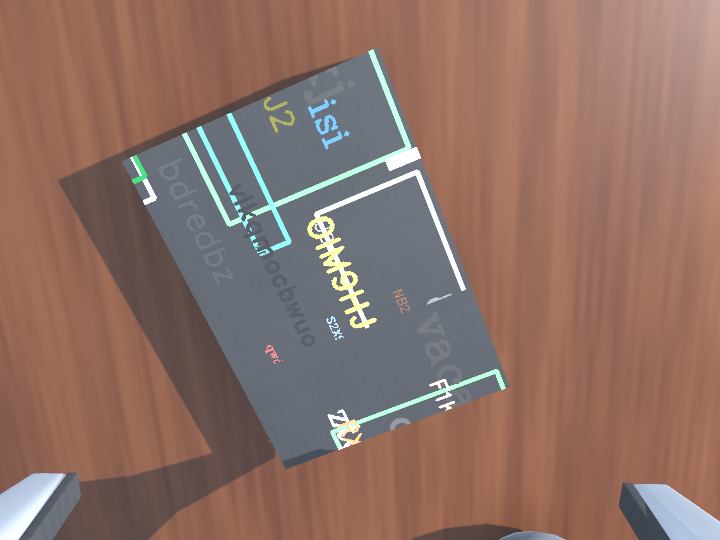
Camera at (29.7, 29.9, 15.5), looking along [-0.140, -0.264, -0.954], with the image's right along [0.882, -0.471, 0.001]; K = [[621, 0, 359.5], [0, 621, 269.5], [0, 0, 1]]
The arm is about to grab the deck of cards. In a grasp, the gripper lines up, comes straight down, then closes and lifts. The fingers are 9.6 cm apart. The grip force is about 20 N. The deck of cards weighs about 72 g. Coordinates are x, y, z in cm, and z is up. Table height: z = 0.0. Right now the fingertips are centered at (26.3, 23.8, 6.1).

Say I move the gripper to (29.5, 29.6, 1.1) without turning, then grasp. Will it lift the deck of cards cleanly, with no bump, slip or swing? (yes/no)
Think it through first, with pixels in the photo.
Open fingertips: (140, 87) and (571, 97)
Their height above the table: 1.1 cm
Way in: clear.
The fingers overlap it by 0.6 cm from their tips.
They meet a corner or a slope.
That's too steep for friction to hold.
Answer: no
